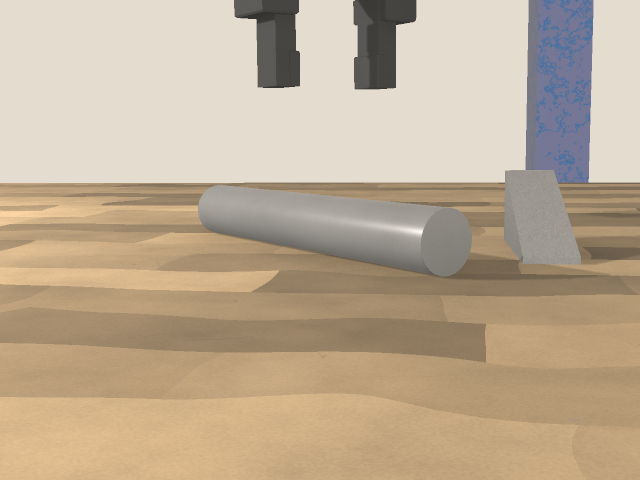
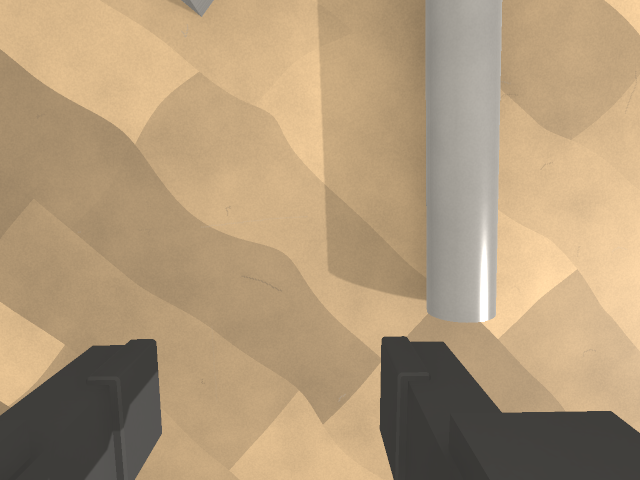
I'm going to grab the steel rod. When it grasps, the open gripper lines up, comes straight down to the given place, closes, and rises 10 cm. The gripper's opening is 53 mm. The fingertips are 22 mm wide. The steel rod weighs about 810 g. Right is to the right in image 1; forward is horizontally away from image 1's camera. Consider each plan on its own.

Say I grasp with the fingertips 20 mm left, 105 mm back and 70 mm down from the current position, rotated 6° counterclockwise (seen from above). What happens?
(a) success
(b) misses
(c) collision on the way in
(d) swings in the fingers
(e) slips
a

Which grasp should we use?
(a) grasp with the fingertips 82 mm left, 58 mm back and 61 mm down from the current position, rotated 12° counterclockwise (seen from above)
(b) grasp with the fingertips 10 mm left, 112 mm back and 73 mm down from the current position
(b)
